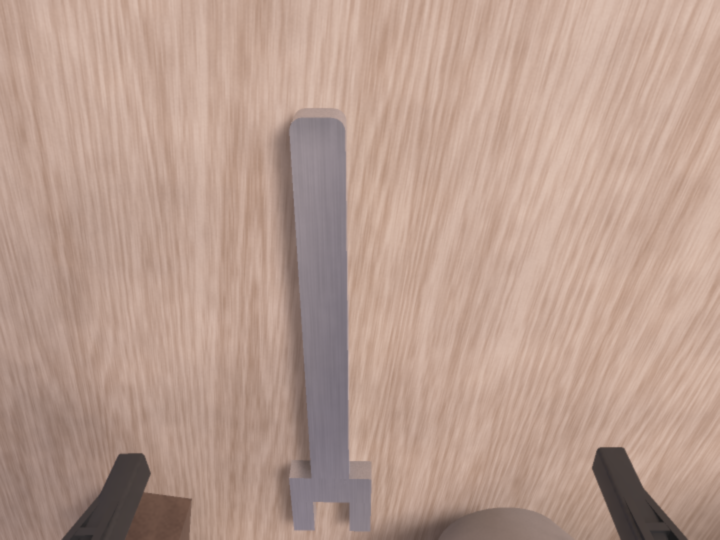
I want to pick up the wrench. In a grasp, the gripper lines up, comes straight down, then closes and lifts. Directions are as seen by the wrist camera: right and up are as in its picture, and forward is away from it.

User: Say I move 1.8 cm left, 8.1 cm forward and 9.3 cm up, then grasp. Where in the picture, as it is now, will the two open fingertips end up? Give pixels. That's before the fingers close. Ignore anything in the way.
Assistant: (183, 128) and (448, 120)

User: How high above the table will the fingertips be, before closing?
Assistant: 0.5 cm

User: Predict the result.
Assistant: It swings in the fingers, since they grip too far from its center of mass.
